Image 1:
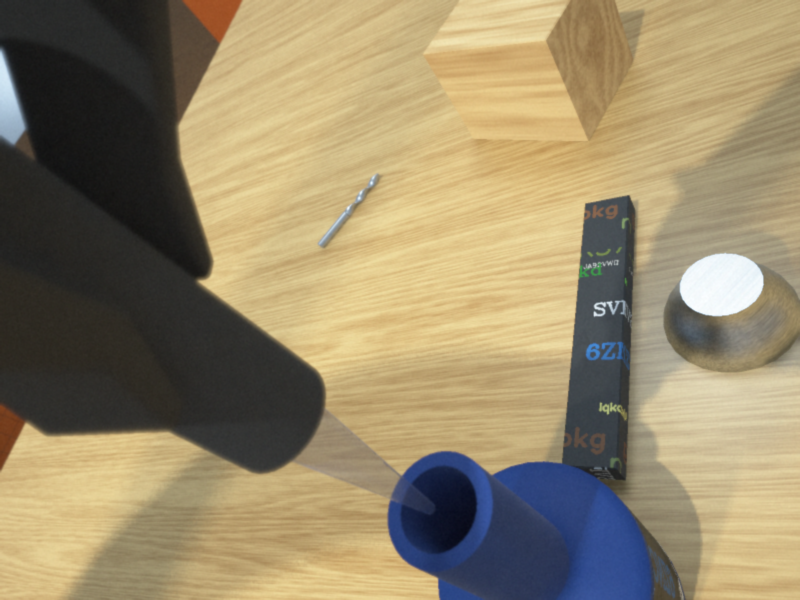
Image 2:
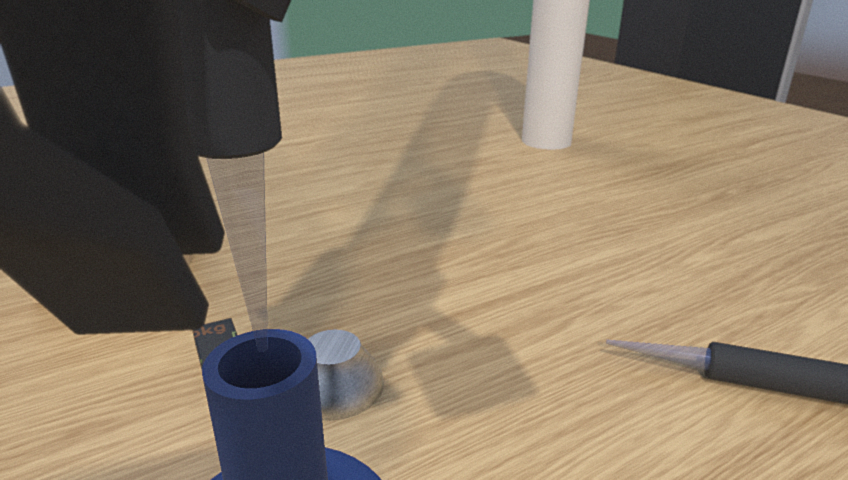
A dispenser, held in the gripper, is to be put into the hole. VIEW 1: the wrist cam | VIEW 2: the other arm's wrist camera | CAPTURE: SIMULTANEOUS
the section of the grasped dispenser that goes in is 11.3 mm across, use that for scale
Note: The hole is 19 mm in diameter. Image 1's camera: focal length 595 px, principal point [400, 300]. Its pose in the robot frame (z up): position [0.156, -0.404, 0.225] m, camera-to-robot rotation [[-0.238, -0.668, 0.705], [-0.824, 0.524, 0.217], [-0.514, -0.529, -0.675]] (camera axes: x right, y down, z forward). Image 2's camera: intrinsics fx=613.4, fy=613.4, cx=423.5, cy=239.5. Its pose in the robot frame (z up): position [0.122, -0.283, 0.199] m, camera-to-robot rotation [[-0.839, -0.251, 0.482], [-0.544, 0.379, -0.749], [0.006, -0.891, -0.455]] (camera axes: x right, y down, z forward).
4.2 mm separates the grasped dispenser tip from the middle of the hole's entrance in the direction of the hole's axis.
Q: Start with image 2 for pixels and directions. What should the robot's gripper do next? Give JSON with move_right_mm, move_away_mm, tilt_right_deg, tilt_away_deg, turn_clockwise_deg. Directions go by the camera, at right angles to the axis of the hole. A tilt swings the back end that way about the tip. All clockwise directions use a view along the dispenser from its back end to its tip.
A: {"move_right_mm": -1.0, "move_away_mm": 1.2, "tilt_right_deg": 0, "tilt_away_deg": 0, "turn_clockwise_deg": 0}
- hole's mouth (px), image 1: [437, 508]
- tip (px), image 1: [430, 508]
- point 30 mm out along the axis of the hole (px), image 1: [361, 460]
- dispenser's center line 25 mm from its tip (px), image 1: [365, 469]
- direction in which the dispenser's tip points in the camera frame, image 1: [0.51, 0.53, 0.67]
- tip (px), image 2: [262, 349]
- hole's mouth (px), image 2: [260, 361]
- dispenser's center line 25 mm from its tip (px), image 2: [249, 252]
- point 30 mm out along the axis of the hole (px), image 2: [243, 247]
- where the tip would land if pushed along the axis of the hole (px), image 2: [264, 363]
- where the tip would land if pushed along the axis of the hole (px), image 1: [439, 514]
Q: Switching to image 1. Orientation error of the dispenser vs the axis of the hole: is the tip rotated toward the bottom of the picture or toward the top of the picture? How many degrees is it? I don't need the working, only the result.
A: 0°
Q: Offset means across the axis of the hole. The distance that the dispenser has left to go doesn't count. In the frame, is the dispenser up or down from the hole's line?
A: It's down from the line in the frame.
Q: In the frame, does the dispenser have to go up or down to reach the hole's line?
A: It has to go up in the frame.
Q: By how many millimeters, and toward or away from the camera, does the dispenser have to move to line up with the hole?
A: 1.2 mm away from the camera.
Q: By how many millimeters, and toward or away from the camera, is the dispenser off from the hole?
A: 1.2 mm toward the camera.
